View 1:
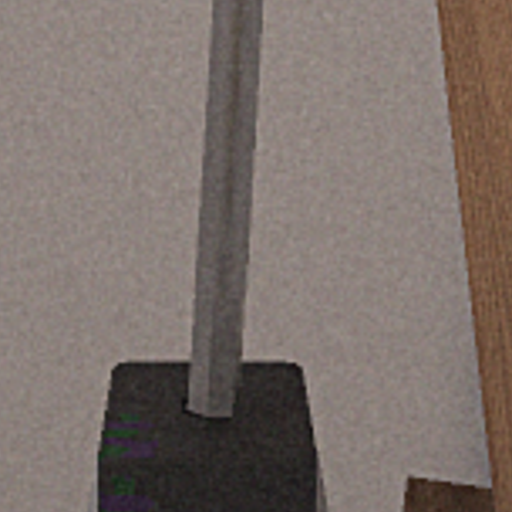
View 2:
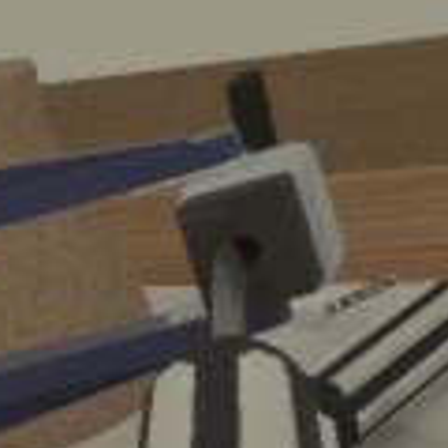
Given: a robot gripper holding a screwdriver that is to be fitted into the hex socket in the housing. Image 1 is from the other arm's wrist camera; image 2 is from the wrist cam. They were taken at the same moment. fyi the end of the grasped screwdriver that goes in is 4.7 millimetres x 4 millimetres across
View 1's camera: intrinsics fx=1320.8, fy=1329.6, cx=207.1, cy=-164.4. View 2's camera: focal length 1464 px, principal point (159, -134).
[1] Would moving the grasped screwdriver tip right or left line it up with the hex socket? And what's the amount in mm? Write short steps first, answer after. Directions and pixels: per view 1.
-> Tip at (212, 413), hex socket at (207, 406)
Gap along the axis ≈ 0.8 mm
Pushed straight in, it lands at (212, 422)
Its miss has a component of 5.4 px right
Scale that way ≈ 11.31 px/mm
Offset = 5.4 / 11.31 = 0.5 mm
So: 0.5 mm left
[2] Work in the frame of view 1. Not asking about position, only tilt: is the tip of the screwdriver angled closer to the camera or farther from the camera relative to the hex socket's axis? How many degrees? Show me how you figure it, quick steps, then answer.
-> If it were straight, the screwdriver would be seen about 65° from end-on
It's seen about 75° from end-on
Its rear end leans 75 - 65 = 10° farther from the camera, so its tip points closer to the camera
So: 10 degrees closer
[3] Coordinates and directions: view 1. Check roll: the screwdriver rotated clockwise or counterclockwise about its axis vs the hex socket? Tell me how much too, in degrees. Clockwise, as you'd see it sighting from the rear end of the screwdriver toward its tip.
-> Hard to tell from this view: somewhere between 24 degrees clockwise and 6 degrees counterclockwise. I'd look again from closer, or from another side.
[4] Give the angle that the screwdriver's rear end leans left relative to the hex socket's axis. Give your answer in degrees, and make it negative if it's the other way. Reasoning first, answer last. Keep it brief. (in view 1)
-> Tip at (212, 413)
30 mm back along its center line: (234, 63)
If it were straight, that would be at (213, 69)
The difference has a component of 22.1 px right
At about 11.29 px/mm, that's 22.1 / 11.29 = 2.0 mm
Its rear end leans asin(2.0 / 30) = 4° that way, so its tip points left
So: -4
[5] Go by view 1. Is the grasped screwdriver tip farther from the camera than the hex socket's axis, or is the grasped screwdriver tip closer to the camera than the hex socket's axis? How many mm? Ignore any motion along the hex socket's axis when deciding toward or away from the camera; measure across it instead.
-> 3.1 mm closer
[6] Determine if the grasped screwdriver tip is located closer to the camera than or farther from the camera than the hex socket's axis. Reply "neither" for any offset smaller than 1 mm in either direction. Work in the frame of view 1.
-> Closer
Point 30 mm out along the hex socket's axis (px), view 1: (207, 71)
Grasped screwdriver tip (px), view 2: (227, 259)
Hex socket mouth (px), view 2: (246, 250)
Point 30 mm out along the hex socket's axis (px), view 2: (207, 310)
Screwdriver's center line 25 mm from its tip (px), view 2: (229, 311)
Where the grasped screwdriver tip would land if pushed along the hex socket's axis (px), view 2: (228, 257)
